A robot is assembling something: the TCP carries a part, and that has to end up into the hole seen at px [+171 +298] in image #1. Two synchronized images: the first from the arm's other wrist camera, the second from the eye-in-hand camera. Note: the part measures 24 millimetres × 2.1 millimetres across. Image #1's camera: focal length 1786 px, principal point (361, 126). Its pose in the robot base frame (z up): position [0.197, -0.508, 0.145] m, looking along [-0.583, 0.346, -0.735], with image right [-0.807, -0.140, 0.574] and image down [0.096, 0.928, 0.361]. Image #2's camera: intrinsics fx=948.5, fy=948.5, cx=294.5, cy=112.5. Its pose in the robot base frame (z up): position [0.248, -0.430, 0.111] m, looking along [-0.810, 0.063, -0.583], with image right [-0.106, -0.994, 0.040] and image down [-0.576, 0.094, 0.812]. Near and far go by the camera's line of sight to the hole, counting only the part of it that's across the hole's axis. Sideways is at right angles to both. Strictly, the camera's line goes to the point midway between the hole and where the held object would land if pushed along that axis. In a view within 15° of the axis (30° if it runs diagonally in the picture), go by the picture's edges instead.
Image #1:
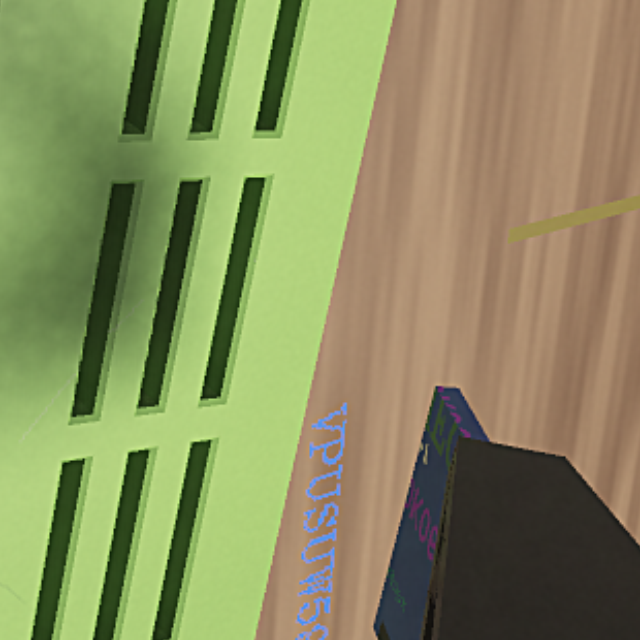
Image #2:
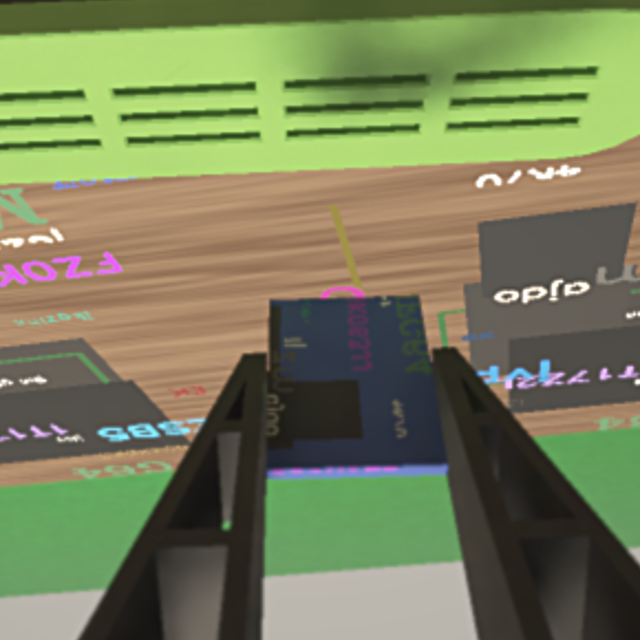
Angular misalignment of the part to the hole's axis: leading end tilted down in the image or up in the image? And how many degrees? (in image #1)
14 deg up

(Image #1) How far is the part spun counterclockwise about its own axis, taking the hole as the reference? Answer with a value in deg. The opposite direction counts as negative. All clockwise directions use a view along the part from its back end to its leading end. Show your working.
Across its leading end, its midline runs from (402, 508) to (425, 509)
Matched to the hole, that would run from (402, 508) to (425, 509)
So it's rolled about 0°
Answer: 0

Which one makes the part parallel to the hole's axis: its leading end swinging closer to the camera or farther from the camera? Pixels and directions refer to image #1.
Closer

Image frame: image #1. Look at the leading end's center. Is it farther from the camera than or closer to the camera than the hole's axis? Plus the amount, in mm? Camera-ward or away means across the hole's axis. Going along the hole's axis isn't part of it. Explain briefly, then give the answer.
Image #1: leading end at (414, 509), hole at (171, 298)
Image #2: leading end at (344, 301), hole at (355, 108)
Let g be the gap along the axis, d the offset away from image #1's camera, and s the offset downward in image #1
s ≈ 0.0 mm
In image #1 it looks 27.5 mm out along the axis: 0.66 g + 0.75 d = 27.5
In image #2 it looks -4.6 mm across the axis (right is positive): -0.68 d - 0.73 s = -4.6
Solving: g = 34.0 mm, d = 6.8 mm
Answer: 6.8 mm farther

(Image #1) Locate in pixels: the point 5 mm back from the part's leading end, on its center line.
(430, 542)

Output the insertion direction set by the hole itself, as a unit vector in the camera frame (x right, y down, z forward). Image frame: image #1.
[-0.57, -0.36, 0.73]

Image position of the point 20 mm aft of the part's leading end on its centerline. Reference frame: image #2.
(351, 400)

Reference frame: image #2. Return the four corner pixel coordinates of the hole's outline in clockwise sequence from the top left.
(285, 107), (424, 101), (423, 109), (286, 116)

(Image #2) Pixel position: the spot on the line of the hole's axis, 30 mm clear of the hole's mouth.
(369, 262)

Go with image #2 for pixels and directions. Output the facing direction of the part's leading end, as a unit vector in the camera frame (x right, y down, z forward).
[-0.01, -0.54, 0.84]

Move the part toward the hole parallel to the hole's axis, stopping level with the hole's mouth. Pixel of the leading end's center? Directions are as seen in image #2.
(331, 127)

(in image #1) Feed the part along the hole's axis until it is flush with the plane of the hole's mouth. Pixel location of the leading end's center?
(211, 332)
